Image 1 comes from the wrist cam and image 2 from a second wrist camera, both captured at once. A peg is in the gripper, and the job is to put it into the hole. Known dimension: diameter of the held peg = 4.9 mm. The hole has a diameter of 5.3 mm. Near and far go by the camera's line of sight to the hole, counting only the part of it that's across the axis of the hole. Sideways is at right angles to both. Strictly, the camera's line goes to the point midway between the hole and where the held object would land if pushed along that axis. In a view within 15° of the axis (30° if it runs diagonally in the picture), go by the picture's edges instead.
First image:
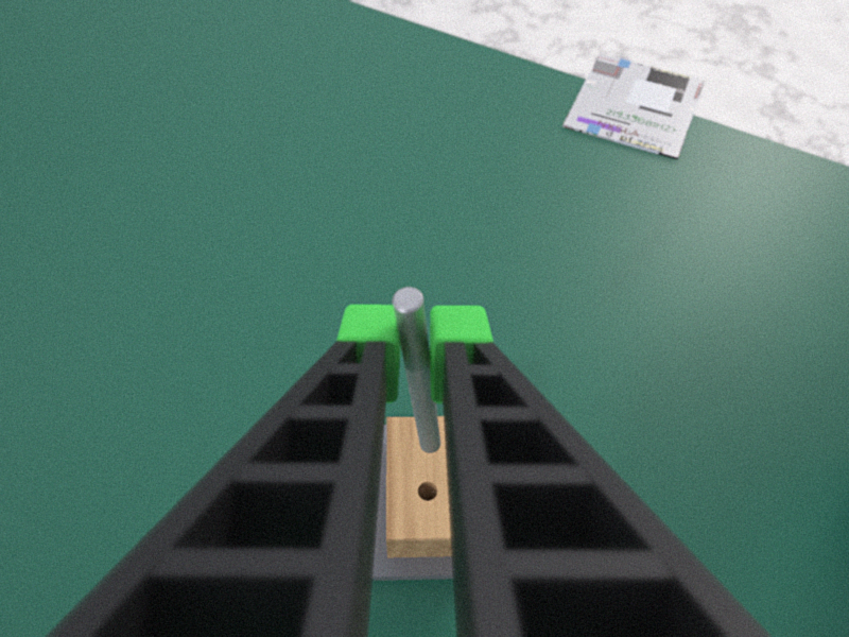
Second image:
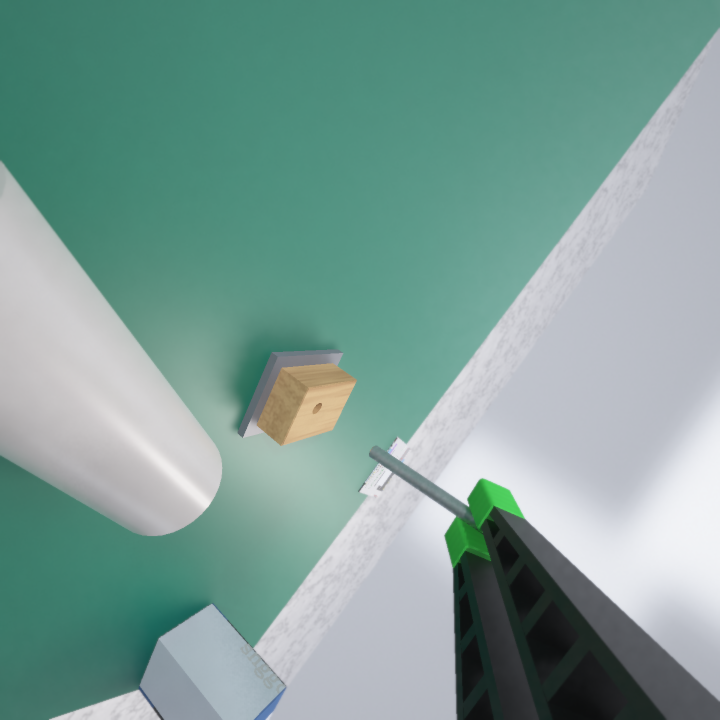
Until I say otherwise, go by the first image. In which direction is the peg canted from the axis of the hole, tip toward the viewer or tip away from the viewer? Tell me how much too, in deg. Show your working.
If it were straight, the peg would be seen about 26° from end-on
It's seen about 23° from end-on
Its rear end leans 26 - 23 = 3° toward the viewer, so its tip points away from the viewer
Answer: away, 3°
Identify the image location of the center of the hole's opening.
(427,491)
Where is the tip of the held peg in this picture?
(430,443)
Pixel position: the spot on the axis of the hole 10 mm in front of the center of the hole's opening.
(428,475)
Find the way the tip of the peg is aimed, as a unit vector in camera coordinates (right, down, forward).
[0.07, 0.54, 0.84]
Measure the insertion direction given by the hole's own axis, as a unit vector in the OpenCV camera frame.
[-0.02, 0.59, 0.81]
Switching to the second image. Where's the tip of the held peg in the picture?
(372,450)
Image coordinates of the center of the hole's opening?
(317,408)
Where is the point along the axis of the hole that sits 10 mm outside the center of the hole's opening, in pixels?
(336,423)
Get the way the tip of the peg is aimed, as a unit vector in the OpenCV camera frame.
[-0.76, -0.43, 0.48]
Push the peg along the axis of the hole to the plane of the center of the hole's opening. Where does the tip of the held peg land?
(317,408)
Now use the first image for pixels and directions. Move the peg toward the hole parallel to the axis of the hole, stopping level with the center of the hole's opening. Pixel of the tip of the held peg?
(427,490)
